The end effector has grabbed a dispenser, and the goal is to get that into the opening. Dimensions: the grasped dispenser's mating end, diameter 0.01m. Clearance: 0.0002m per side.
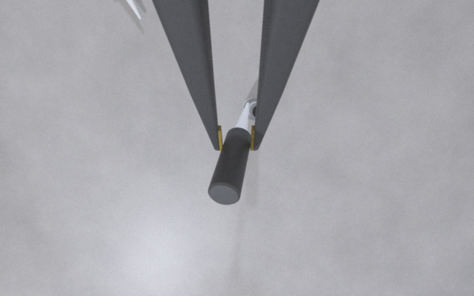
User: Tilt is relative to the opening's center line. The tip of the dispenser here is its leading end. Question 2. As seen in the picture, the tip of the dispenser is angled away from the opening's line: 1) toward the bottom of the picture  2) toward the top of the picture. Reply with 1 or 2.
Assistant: 2
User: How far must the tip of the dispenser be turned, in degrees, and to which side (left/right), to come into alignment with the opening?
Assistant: 9.2 degrees, left
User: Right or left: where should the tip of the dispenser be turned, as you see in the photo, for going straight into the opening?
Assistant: left
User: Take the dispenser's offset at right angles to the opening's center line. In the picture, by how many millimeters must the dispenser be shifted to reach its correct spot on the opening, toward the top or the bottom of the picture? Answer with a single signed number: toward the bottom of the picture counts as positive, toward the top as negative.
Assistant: +6.3 mm
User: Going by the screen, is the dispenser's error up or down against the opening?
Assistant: The error is up on the screen.
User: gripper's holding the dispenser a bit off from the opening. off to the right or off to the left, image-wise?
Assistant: to the left
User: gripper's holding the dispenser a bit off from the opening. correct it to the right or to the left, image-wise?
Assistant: to the right
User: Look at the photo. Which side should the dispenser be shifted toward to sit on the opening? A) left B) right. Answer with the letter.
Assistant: B
